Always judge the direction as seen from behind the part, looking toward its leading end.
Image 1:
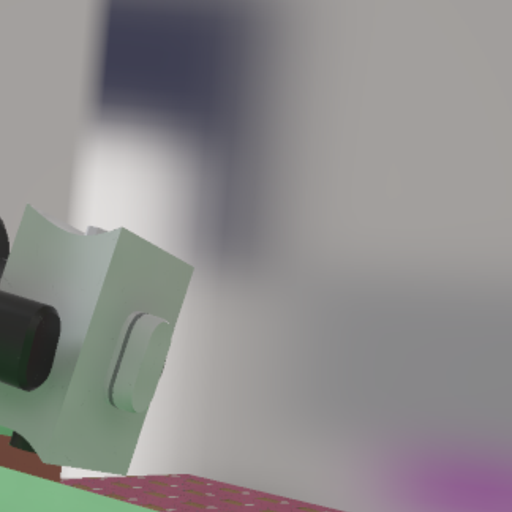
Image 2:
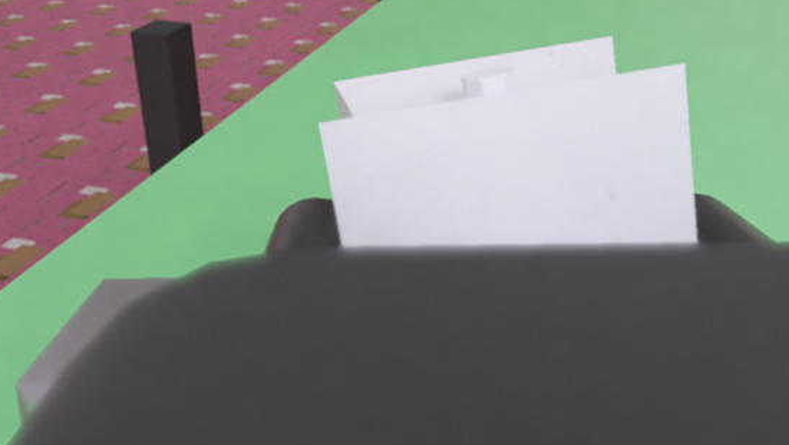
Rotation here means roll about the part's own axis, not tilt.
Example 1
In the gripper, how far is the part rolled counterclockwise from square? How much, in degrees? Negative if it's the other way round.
9
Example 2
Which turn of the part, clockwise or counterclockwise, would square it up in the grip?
clockwise
